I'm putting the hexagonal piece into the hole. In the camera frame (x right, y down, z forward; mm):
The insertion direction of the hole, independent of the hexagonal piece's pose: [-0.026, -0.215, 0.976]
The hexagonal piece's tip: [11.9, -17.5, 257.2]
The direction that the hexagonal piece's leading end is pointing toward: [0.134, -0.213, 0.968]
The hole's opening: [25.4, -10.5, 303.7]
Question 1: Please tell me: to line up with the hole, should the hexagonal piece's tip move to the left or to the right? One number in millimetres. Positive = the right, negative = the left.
14.6
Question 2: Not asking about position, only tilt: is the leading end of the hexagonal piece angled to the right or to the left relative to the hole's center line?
right
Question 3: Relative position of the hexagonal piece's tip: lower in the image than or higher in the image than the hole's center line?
higher
